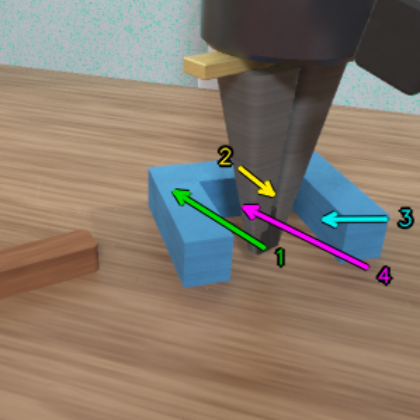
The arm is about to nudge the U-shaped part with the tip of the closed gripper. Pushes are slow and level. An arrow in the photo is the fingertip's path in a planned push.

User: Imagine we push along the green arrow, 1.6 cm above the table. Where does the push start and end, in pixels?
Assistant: From [263, 247] to [175, 192]

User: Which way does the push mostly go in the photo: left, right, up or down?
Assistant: left

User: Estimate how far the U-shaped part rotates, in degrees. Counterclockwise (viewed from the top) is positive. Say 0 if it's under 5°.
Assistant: -31
